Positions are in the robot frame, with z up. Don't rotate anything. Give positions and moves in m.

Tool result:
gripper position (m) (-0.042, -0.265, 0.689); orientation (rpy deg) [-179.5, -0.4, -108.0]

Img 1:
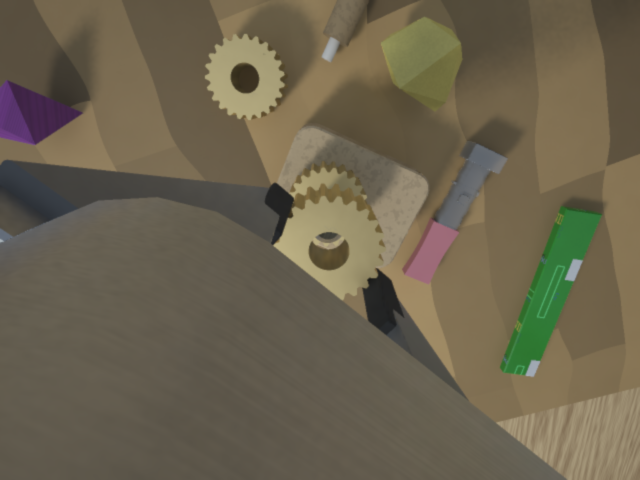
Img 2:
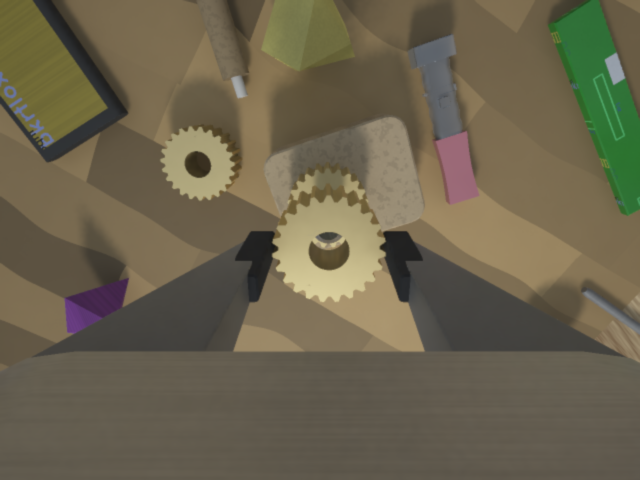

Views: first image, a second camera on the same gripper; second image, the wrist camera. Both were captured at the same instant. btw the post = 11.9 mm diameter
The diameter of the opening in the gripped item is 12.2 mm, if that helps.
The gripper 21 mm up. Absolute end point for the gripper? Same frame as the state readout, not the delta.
(-0.042, -0.265, 0.710)

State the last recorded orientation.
[-179.5, -0.4, -108.0]
